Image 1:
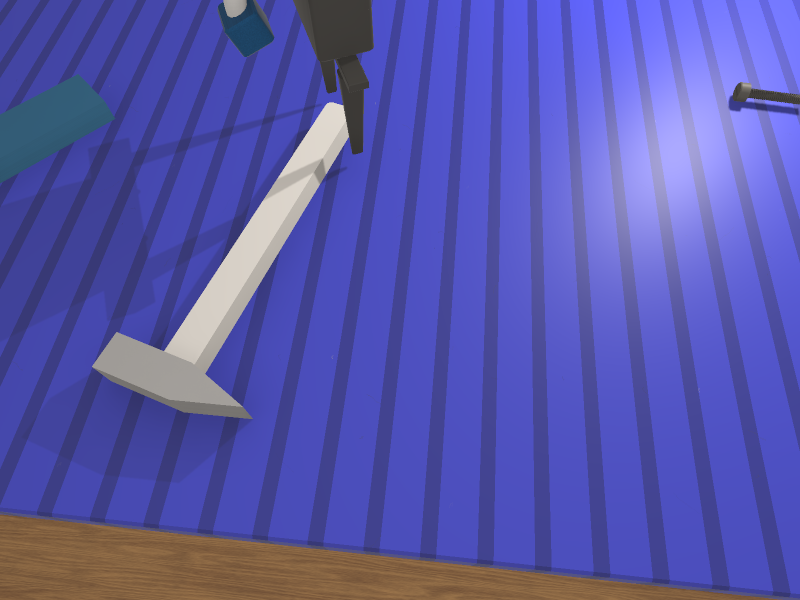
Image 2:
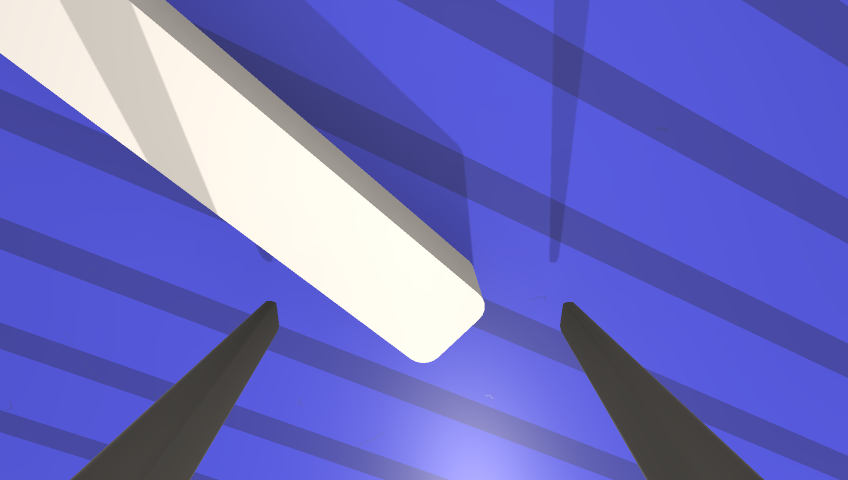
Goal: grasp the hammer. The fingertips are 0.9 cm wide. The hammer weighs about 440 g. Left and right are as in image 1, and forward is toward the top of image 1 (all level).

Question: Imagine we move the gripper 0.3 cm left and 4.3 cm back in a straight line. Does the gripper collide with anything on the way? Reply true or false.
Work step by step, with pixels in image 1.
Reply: Path of the gripper's tip: (344, 121) to (338, 161)
Height above the table: 0.9 cm to 0.9 cm
After 2.4 cm, a finger hits the hammer at (329, 102).
Answer: true
